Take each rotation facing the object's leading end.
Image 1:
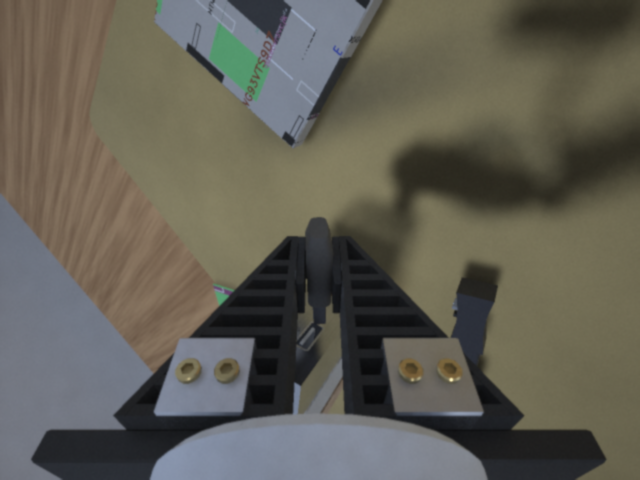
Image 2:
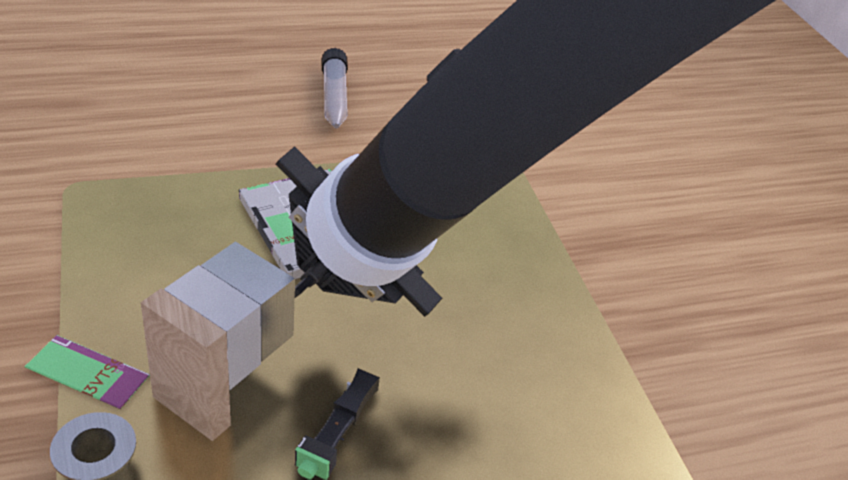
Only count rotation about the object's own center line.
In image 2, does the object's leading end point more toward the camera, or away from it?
Toward
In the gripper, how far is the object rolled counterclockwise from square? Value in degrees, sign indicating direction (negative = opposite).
-3.2
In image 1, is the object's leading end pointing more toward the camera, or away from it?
Away
